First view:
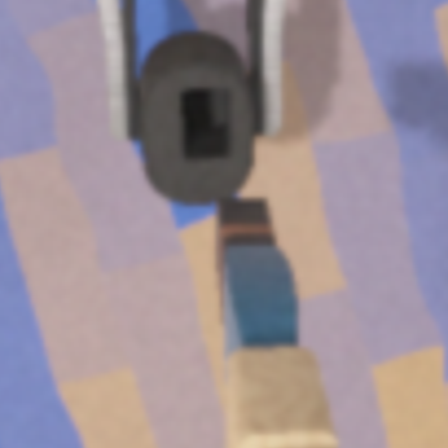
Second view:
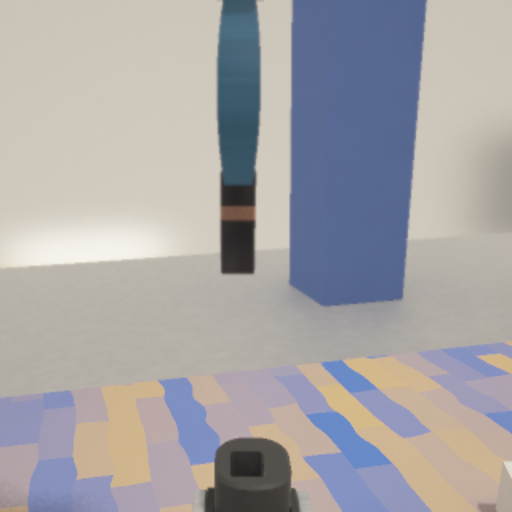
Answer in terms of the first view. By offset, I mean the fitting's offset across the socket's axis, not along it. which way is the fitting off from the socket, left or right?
right
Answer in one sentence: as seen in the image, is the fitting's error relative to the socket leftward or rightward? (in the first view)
Its error is rightward.
